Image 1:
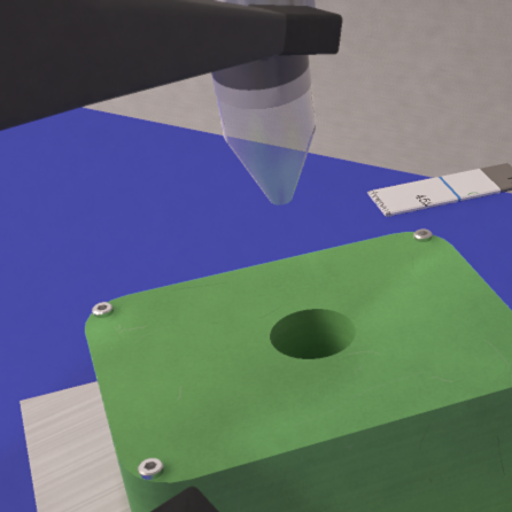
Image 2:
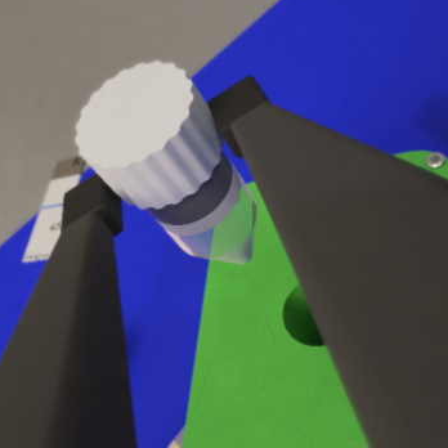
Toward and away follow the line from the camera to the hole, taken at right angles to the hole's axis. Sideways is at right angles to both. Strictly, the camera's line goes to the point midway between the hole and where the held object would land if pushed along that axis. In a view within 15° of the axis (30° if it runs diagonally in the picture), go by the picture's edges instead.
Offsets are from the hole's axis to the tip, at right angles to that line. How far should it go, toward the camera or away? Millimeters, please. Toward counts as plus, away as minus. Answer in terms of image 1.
+4.2 mm
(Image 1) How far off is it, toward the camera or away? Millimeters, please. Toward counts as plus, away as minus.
-4.2 mm
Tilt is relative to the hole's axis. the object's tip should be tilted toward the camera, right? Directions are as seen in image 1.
yes
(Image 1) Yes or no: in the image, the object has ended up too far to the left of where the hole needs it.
Yes
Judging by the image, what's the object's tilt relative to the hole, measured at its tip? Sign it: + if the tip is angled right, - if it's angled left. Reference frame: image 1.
3°
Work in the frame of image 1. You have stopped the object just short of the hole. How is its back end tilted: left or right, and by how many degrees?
Left, 3°
